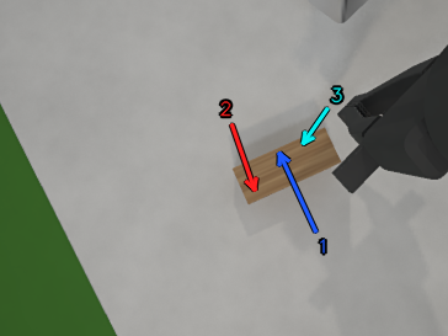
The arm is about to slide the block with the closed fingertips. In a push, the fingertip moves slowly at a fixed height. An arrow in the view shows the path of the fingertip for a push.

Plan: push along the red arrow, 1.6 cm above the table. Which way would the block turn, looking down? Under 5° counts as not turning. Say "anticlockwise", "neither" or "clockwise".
anticlockwise
